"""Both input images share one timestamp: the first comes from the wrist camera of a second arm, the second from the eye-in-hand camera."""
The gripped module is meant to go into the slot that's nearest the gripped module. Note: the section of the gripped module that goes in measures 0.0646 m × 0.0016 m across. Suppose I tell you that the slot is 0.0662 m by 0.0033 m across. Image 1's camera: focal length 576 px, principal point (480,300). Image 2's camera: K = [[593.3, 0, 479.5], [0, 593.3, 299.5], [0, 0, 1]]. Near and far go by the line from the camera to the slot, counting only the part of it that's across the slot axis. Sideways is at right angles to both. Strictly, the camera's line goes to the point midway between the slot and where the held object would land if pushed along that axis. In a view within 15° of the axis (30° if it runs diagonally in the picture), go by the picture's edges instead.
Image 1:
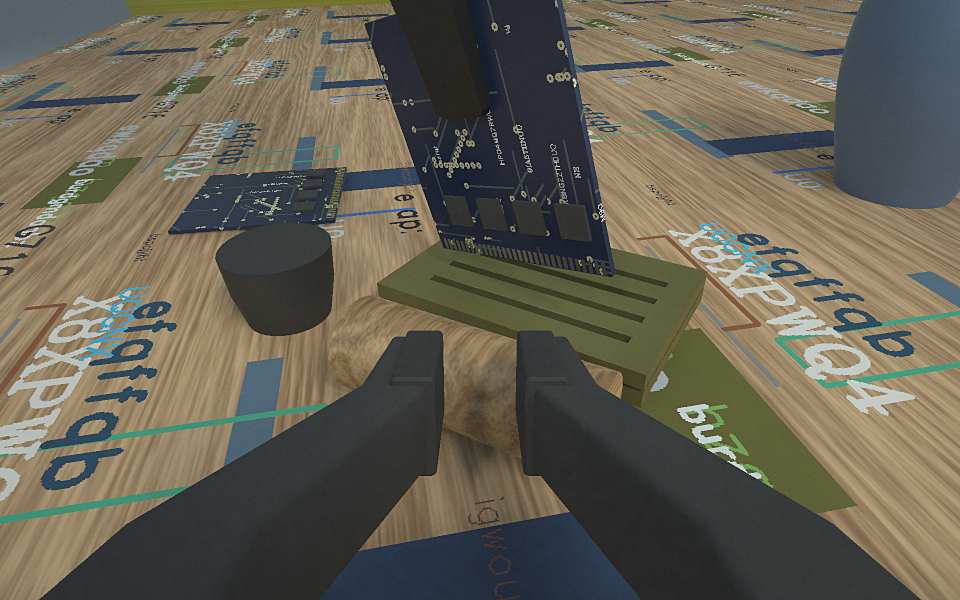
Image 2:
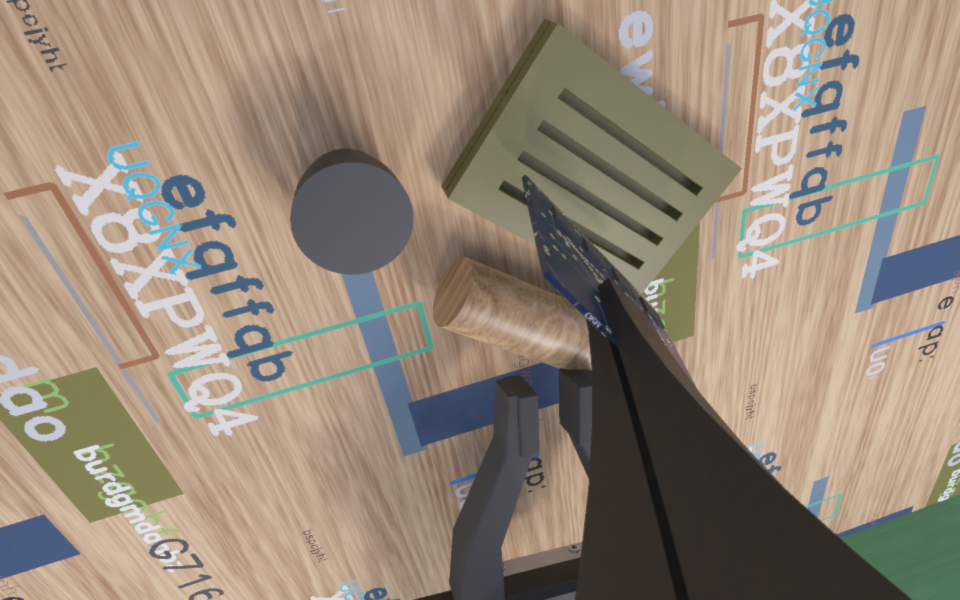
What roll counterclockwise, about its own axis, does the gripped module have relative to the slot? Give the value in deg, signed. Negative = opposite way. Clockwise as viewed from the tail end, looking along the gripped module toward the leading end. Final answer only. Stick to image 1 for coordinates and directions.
-12

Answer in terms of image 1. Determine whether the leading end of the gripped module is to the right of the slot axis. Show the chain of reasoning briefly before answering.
Leading end at (517,259), slot at (521,305)
Gap along the axis ≈ 14.9 mm
Pushed straight in, it lands at (517,303)
Its miss has a component of 4.8 px left
Scale that way ≈ 3.38 px/mm
Offset = 4.8 / 3.38 = 1.4 mm
Answer: no

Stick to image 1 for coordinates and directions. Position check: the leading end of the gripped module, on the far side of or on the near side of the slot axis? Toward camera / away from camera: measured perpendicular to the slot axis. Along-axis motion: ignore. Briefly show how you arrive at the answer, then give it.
Image 1: leading end at (517,259), slot at (521,305)
Image 2: leading end at (591,245), slot at (576,228)
Let g be the gap along the axis, d the offset away from image 1's camera, and s the offset to the right in image 1
s ≈ -1.4 mm
In image 1 it looks 12.8 mm out along the axis: 0.83 g + 0.55 d = 12.8
In image 2 it looks 7.2 mm out along the axis: 0.57 g - 0.55 d + 0.61 s = 7.2
Solving: g = 14.9 mm, d = 0.8 mm
Answer: far side

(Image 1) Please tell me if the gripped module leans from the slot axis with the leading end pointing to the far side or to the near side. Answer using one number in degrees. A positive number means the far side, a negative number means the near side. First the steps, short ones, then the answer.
If it were straight, the gripped module would be seen about 61° from end-on
It's seen about 64° from end-on
Its tail end leans 64 - 61 = 3° to the far side, so its leading end points to the near side
Answer: -3

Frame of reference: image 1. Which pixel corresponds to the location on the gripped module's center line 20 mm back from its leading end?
(499,194)

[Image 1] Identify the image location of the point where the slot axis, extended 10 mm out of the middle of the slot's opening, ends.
(522,276)

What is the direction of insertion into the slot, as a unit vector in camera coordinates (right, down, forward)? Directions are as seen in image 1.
[0.02, 0.84, 0.54]

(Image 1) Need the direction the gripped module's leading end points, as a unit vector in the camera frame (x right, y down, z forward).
[0.28, 0.84, 0.47]

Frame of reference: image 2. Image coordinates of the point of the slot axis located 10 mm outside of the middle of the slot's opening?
(588,241)

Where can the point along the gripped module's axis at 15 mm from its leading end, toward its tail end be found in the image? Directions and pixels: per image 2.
(599,265)

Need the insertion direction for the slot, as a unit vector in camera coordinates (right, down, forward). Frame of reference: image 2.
[-0.26, -0.51, 0.82]

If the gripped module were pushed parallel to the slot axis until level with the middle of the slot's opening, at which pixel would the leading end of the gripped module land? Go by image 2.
(573,226)

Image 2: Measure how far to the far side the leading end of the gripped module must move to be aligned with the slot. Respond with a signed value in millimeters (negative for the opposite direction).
1.5

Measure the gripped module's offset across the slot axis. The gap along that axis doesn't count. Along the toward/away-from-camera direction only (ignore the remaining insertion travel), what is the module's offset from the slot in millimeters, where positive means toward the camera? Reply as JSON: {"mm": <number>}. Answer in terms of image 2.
{"mm": 1.5}

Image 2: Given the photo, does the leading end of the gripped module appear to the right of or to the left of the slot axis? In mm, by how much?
0.4 mm left

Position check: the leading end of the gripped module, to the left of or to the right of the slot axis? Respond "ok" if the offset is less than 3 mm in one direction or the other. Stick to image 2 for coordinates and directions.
ok
